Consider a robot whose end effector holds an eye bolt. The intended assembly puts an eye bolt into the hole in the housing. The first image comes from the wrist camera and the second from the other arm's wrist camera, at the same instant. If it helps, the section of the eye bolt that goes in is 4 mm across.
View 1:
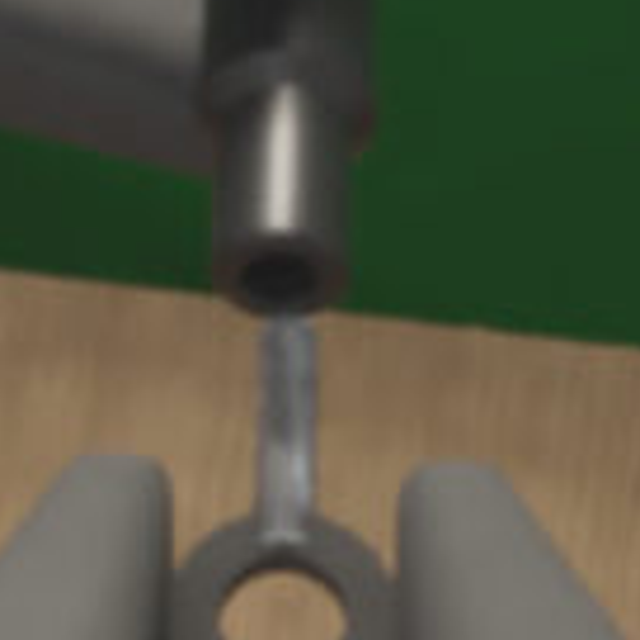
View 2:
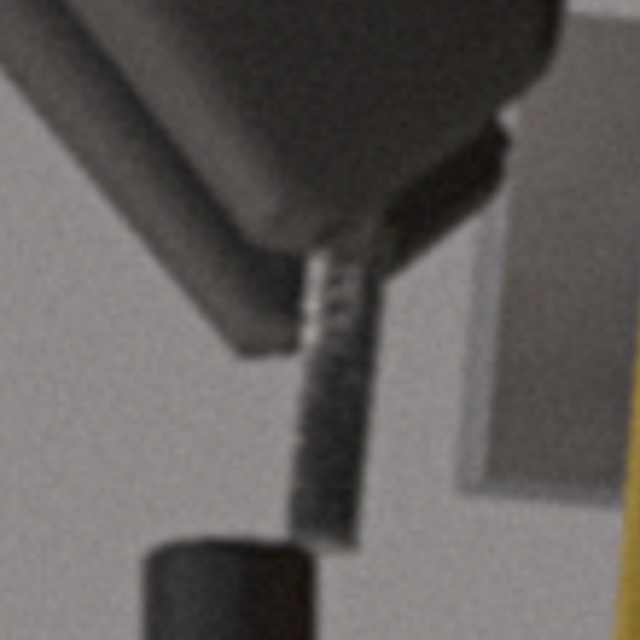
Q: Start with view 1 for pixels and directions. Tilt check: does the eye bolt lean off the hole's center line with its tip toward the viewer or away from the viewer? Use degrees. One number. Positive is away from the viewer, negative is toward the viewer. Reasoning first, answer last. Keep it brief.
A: Tip at (289, 331)
20 mm back along its center line: (282, 621)
If it were straight, that would be at (278, 602)
The difference has a component of 19.9 px away from the viewer
At about 9.26 px/mm, that's 19.9 / 9.26 = 2.1 mm
Its tail end leans asin(2.1 / 20) = 6° that way, so its tip points toward the viewer
Answer: -6
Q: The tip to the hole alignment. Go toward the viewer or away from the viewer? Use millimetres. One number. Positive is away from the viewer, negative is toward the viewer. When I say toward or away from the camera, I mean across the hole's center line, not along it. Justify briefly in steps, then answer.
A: View 1: tip at (289, 331), hole at (280, 280)
View 2: tip at (320, 547), hole at (229, 551)
Let g be the gap along the axis, d the offset away from view 1's camera, and s the offset to the right in view 1
s ≈ 0.7 mm
In view 1 it looks 3.1 mm out along the axis: 0.77 g + 0.64 d = 3.1
In view 2 it looks 4.4 mm across the axis (right is positive): 1.0 d - 0.03 s = 4.4
Solving: g = 0.4 mm, d = 4.4 mm
Answer: -4.4
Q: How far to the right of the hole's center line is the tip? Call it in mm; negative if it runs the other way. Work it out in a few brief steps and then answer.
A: Tip at (289, 331), hole at (280, 280)
Gap along the axis ≈ 0.3 mm
Pushed straight in, it lands at (289, 327)
Its miss has a component of 11.1 px to the right
Scale that way ≈ 16.19 px/mm
Offset = 11.1 / 16.19 = 0.7 mm
Answer: 0.7
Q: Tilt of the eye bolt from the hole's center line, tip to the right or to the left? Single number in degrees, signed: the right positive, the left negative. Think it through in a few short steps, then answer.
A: Tip at (289, 331)
20 mm back along its center line: (282, 621)
If it were straight, that would be at (278, 602)
The difference has a component of 4.6 px to the right
At about 17.02 px/mm, that's 4.6 / 17.02 = 0.3 mm
Its tail end leans asin(0.3 / 20) = 1° that way, so its tip points to the left
Answer: -1
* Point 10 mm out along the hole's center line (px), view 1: (274, 412)
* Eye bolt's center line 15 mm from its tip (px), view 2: (353, 241)
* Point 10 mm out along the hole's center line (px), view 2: (229, 344)
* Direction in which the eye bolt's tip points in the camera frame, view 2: [-0.11, 0.99, -0.02]
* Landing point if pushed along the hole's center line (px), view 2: (320, 554)
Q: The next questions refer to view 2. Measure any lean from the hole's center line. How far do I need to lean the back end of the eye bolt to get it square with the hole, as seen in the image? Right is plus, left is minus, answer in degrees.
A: -6°
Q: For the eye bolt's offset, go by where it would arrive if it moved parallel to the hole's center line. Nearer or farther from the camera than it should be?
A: farther
